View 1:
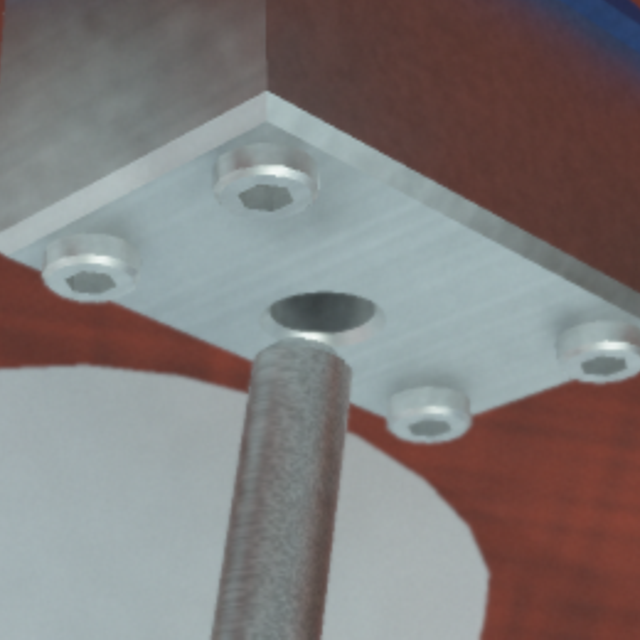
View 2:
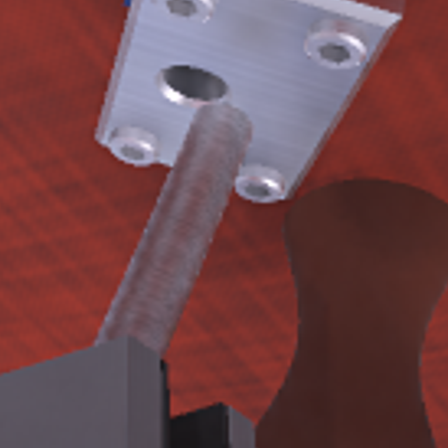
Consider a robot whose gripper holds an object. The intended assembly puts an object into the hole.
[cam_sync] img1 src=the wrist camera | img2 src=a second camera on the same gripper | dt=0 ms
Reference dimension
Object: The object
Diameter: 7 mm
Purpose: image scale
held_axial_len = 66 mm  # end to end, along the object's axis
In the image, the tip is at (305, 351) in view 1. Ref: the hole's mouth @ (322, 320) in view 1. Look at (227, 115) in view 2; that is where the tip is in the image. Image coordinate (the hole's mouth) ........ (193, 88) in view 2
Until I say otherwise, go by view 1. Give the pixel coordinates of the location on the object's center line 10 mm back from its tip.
(286, 489)
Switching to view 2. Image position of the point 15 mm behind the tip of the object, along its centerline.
(184, 220)
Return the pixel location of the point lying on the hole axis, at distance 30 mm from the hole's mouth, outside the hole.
(125, 312)
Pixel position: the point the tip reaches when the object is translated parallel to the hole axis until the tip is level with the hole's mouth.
(239, 71)
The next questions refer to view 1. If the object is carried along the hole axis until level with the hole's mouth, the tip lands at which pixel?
(303, 273)
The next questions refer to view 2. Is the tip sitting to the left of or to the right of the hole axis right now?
right
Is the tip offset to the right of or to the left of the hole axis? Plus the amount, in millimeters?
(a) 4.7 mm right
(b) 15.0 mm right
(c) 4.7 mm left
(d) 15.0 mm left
a
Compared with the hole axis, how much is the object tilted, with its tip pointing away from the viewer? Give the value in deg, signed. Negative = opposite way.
6
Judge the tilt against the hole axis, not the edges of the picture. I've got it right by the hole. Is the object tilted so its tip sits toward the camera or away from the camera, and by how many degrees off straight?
Tip away from the camera, 6°
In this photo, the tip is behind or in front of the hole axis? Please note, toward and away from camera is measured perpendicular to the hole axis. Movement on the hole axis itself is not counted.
in front
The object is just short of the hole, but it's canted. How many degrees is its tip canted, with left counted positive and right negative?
-6°
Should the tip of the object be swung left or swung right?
It should be swung left.
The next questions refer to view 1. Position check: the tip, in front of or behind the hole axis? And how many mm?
7.8 mm in front
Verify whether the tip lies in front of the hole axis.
yes
